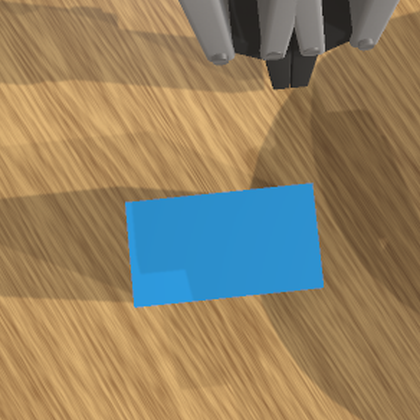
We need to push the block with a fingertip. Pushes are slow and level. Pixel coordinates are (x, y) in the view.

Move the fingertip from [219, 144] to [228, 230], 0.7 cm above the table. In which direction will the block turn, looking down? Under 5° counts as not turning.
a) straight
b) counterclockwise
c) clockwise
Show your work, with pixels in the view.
In the view, it goes mostly down.
The center of mass is at [229, 248].
The push's line passes through the center of mass.
Pushing down, through the center of mass, slides it with almost no turn.
Answer: a
